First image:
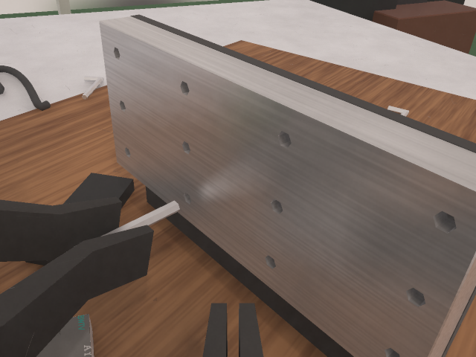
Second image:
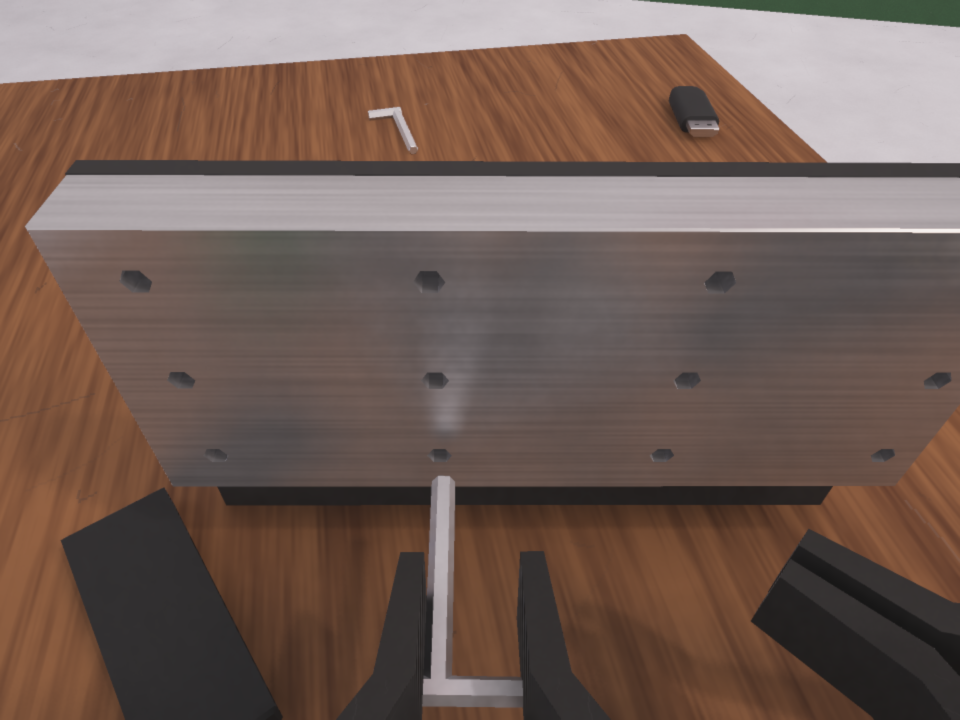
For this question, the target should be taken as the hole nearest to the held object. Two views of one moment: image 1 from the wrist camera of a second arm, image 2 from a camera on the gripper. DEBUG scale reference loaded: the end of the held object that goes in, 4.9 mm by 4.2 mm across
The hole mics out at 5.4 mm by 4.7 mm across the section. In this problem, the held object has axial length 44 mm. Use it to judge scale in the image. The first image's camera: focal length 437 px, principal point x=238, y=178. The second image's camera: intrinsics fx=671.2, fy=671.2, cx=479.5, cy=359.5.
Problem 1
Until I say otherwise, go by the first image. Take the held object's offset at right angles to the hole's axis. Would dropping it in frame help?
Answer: No

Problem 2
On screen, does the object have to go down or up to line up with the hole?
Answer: Up

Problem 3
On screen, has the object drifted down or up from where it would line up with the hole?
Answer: Down

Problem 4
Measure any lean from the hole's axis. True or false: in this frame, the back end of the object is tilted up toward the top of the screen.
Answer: False

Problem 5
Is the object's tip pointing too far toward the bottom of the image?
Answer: No
